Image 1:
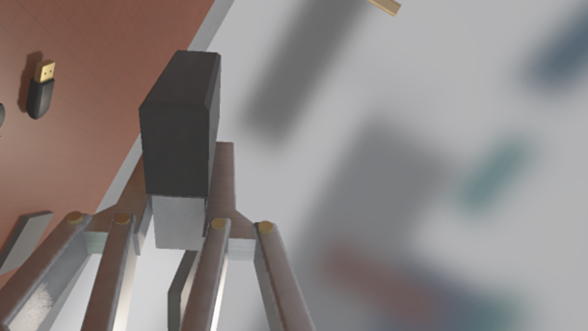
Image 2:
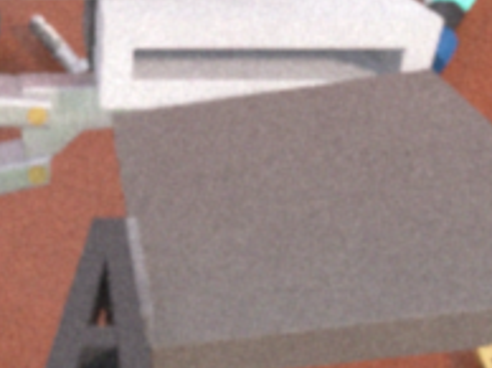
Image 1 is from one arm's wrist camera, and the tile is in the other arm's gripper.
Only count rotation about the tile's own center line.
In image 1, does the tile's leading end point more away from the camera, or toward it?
Toward
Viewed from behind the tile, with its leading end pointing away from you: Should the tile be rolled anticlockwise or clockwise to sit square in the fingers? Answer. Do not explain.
Clockwise
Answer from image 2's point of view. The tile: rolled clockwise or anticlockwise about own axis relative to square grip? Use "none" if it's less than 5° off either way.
Anticlockwise
